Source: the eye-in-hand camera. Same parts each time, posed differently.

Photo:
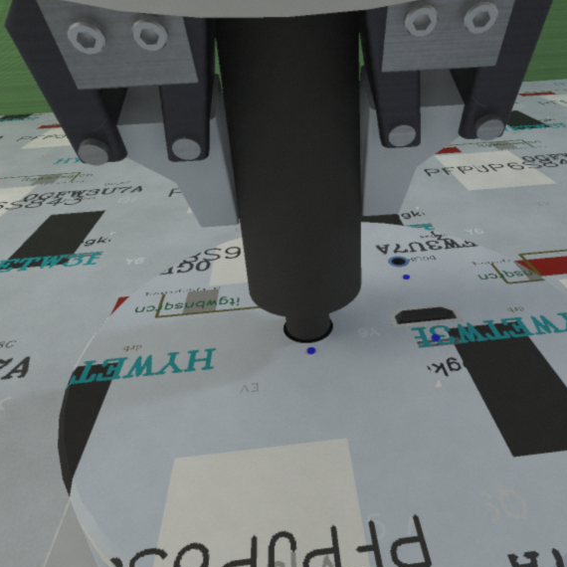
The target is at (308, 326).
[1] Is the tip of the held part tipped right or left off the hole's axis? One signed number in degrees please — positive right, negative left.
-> 0.0
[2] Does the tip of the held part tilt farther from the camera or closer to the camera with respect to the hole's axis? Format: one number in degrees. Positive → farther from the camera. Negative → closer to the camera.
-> 0.0
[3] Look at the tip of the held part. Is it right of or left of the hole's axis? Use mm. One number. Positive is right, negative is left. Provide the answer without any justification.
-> 0.0
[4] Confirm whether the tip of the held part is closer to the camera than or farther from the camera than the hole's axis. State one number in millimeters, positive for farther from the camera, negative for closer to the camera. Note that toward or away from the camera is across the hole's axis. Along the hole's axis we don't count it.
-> 0.0

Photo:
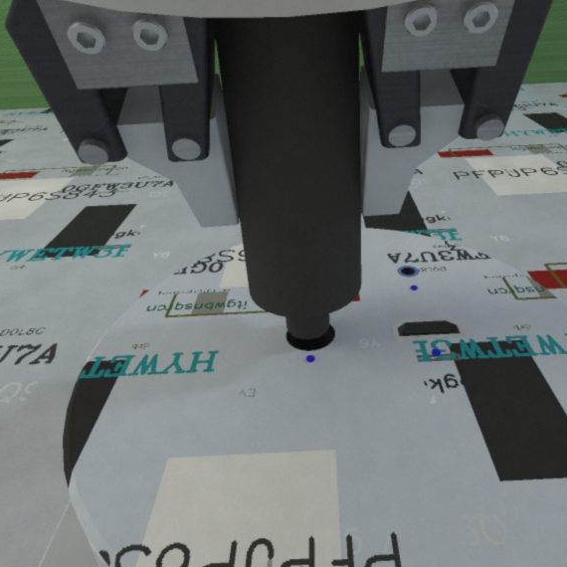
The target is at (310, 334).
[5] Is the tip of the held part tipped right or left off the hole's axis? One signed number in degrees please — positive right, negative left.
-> 0.0
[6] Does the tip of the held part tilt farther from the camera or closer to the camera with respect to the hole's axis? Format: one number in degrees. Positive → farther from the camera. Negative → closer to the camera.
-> 0.0
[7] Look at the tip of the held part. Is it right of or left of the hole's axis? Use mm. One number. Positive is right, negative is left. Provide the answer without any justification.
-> -0.4
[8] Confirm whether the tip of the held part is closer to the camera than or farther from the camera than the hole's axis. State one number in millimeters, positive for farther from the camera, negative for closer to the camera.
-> -0.2

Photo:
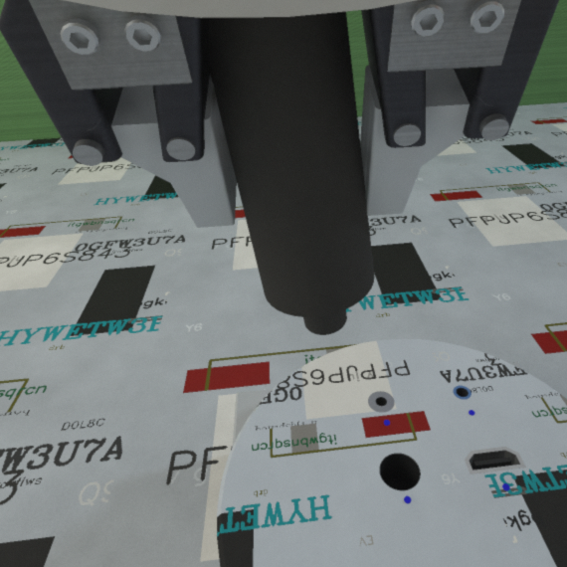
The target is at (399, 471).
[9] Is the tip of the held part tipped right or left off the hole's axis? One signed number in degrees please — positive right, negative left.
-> 5.5
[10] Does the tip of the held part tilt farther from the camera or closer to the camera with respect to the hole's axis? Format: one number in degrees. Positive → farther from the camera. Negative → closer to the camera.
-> 1.2
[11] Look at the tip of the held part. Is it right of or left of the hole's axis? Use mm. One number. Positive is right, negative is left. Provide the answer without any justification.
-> -19.8

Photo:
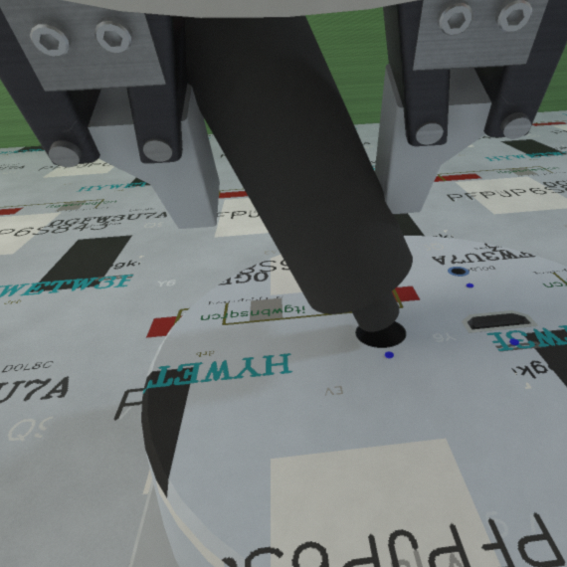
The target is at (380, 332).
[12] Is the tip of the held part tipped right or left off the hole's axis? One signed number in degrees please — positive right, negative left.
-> 22.2
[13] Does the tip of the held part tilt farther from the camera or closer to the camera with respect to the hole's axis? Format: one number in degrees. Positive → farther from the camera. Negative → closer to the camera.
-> 3.8
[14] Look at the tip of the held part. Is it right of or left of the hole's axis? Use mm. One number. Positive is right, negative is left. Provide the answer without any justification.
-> -0.3
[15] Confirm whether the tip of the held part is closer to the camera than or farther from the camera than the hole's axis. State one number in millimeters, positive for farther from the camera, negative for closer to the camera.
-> 0.4

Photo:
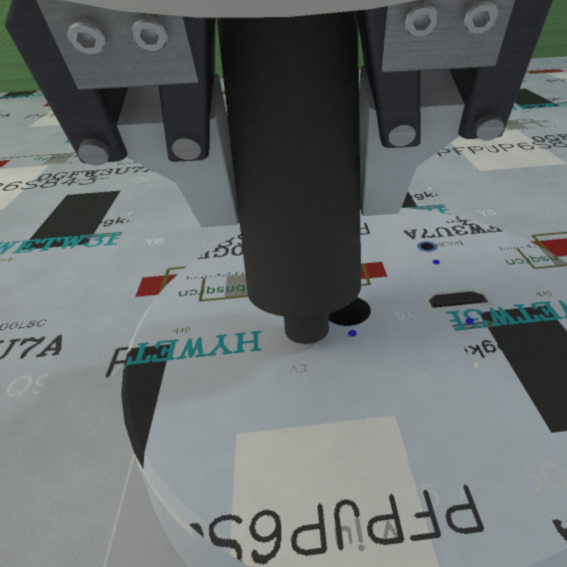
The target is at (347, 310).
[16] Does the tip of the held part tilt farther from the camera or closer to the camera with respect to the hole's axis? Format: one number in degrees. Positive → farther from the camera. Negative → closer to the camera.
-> -6.9
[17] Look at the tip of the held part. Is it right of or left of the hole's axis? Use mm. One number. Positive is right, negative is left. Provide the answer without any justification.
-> -10.0
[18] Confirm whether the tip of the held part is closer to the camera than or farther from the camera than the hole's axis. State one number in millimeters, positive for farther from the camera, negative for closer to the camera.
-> -8.6

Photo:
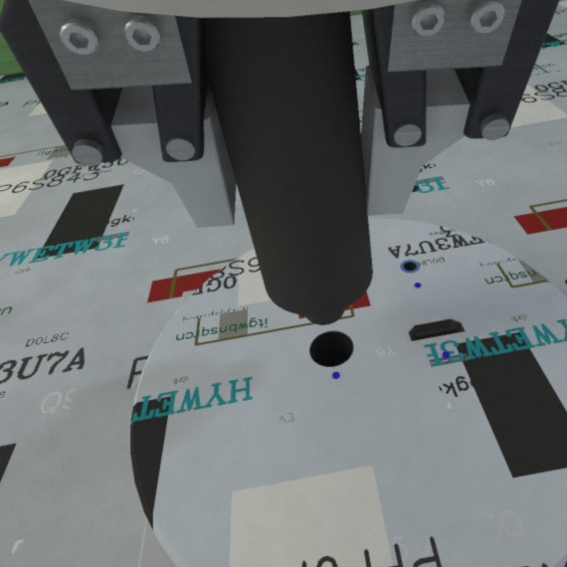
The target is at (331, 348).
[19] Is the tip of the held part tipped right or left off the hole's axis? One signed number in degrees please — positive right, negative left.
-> -0.3
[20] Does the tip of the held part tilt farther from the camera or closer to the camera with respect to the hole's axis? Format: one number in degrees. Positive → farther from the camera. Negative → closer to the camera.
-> 0.0
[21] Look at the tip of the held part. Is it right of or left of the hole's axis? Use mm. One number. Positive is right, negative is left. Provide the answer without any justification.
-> 0.1
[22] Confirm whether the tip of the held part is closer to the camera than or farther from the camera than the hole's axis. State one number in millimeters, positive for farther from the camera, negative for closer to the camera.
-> 0.2

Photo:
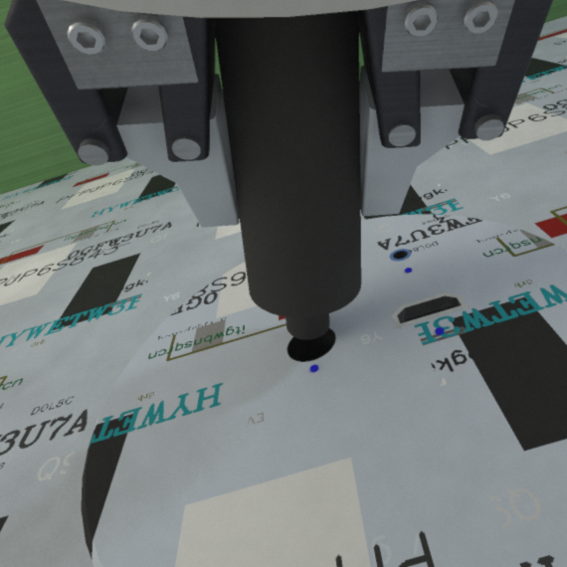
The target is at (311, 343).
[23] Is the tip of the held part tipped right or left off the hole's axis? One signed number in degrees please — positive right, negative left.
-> -13.3
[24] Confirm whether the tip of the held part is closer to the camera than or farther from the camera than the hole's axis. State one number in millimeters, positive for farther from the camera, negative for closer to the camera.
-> 3.3

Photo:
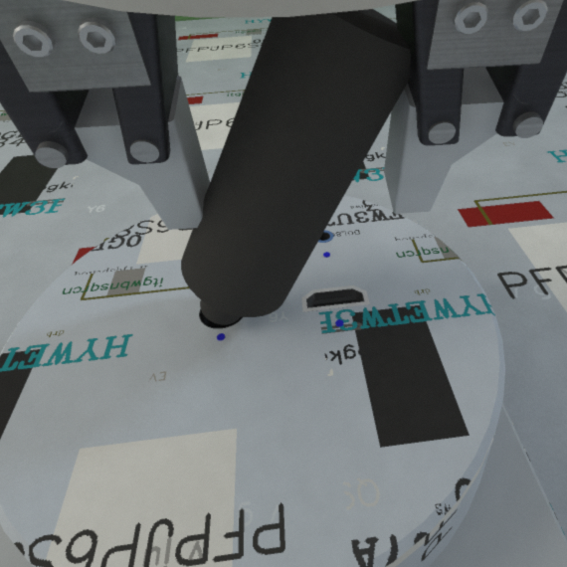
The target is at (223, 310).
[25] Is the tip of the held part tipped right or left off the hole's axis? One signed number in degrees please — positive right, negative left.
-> -26.4
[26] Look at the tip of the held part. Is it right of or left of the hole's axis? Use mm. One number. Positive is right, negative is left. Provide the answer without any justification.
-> -0.6
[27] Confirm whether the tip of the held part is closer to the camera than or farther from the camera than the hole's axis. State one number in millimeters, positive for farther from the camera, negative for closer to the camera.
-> -2.4
